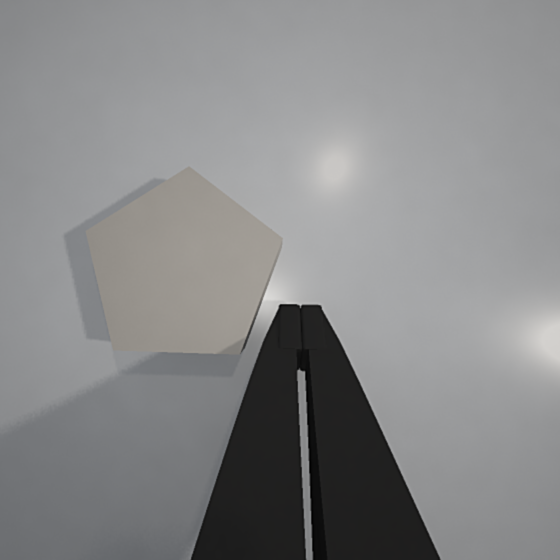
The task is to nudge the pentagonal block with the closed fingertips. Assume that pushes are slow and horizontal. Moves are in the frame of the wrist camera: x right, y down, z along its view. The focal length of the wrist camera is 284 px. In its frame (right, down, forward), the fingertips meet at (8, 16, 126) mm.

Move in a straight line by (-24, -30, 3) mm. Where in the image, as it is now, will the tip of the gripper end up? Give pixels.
(246, 248)

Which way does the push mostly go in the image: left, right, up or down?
up

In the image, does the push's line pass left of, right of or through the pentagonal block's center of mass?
Right of it

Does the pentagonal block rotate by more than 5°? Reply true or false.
true

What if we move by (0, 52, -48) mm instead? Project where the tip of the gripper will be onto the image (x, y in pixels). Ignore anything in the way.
(310, 529)
